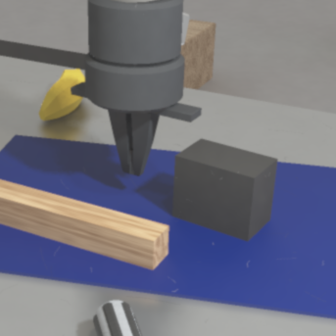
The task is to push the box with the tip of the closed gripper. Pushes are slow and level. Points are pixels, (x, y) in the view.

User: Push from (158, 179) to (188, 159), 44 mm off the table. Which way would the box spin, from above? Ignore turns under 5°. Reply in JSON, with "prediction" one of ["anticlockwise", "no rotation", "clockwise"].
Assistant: {"prediction": "clockwise"}

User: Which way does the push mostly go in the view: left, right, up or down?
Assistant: right
